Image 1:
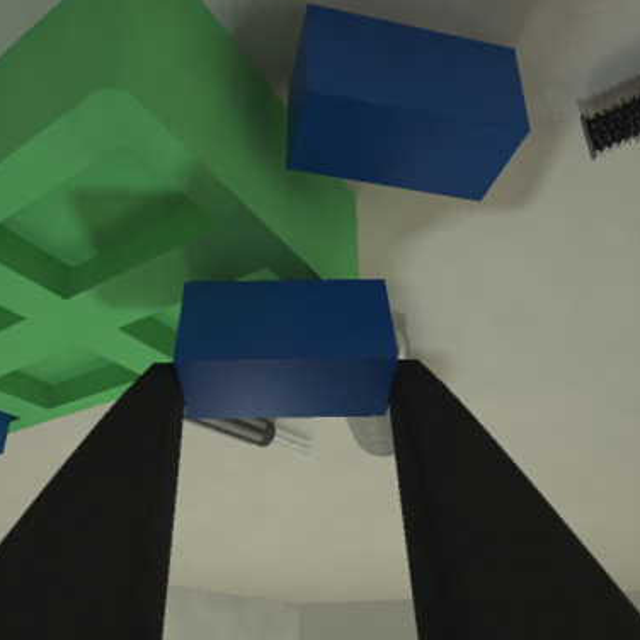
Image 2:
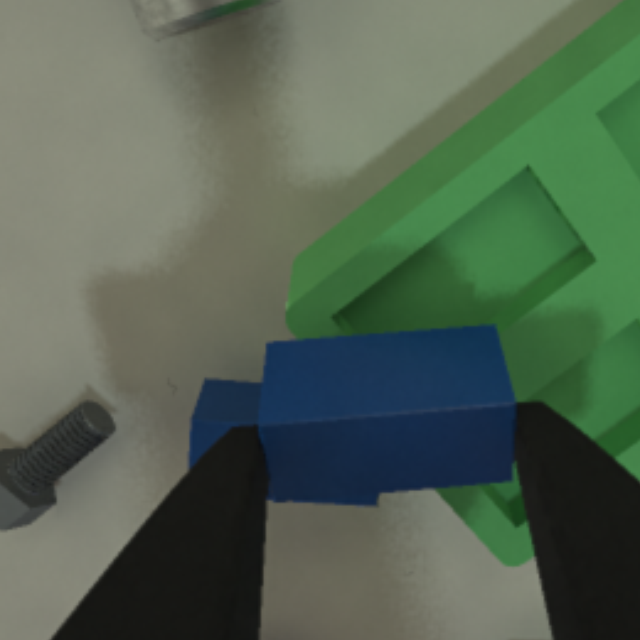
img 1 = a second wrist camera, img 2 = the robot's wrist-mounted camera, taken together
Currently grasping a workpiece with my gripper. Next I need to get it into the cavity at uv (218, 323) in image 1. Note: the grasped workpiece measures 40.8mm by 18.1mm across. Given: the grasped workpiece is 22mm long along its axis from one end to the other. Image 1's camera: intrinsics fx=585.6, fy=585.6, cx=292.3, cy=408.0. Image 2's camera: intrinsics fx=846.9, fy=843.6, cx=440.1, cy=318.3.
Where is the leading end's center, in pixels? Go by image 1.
(285, 312)
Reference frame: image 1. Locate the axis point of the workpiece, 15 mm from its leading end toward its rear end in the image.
(286, 363)
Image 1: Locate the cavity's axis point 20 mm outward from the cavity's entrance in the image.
(212, 399)
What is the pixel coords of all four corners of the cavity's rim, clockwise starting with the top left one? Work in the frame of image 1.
(116, 328), (267, 267), (325, 317), (182, 365)
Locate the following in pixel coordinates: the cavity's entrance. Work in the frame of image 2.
(465, 288)
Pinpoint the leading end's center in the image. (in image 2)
(385, 371)
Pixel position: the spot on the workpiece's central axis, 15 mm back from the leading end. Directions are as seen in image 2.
(389, 426)
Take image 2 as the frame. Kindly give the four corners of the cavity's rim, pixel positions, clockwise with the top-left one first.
(330, 317), (528, 164), (597, 260), (406, 403)
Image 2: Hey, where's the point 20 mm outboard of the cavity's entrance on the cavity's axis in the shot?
(483, 324)
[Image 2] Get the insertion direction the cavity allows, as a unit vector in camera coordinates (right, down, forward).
[-0.13, -0.33, 0.94]
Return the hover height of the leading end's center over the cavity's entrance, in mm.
4.9
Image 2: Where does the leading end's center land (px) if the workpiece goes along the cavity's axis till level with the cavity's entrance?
(383, 361)
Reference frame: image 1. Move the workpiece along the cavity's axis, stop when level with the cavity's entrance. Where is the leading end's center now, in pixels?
(285, 293)
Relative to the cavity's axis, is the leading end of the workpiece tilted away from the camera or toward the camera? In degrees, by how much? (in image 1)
15.8° away
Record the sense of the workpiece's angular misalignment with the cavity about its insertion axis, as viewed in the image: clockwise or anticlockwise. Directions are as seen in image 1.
clockwise
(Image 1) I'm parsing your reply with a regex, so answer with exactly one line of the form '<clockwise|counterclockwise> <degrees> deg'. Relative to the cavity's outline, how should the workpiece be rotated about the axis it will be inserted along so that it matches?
counterclockwise 33.9 deg
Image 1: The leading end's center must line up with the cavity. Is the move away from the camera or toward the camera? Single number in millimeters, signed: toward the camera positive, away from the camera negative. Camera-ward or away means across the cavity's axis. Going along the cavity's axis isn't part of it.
-14.5
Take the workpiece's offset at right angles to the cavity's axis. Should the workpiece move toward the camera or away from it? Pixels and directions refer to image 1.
away
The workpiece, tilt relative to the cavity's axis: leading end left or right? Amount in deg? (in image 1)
0.5° left
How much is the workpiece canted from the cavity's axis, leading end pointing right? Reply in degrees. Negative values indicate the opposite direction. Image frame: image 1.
-0.5
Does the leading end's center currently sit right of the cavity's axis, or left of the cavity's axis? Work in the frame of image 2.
Left
